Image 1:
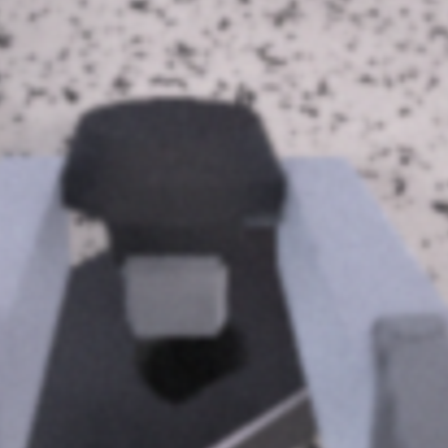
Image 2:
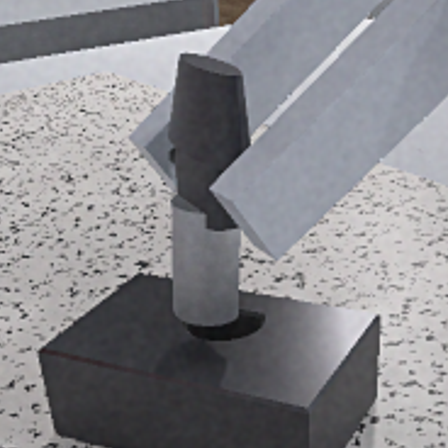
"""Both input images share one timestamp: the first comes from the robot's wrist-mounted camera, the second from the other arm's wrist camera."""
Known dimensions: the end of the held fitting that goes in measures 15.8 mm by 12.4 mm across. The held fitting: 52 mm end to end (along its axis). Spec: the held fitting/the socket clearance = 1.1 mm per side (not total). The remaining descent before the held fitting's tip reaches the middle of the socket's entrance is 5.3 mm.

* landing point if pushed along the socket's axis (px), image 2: (208, 331)
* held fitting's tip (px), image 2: (207, 310)

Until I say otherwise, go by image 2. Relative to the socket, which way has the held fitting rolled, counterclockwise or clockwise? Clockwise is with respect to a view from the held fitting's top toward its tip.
clockwise

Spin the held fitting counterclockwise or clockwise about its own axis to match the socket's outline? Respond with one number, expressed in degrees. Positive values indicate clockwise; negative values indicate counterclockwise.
-35
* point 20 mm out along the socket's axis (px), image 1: (194, 292)
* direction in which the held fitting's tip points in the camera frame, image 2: [-0.02, 0.82, 0.58]

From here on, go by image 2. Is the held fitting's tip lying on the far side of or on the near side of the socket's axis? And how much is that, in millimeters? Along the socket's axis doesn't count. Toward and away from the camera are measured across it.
5 mm to the near side

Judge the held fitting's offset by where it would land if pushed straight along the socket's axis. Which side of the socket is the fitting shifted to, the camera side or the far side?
The camera side, 5 mm.
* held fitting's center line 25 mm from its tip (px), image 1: (173, 234)
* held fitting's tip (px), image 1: (175, 312)

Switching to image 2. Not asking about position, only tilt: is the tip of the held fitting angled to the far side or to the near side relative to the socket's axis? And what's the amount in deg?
1 deg to the near side

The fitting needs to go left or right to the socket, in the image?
Right

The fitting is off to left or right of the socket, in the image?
Left
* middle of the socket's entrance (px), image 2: (224, 320)
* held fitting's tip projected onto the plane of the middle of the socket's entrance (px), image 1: (175, 329)
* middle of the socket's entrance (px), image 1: (192, 356)

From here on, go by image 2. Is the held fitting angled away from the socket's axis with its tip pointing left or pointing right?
left

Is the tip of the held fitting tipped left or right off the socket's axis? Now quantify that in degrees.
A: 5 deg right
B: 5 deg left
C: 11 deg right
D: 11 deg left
B
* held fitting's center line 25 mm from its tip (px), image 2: (208, 203)
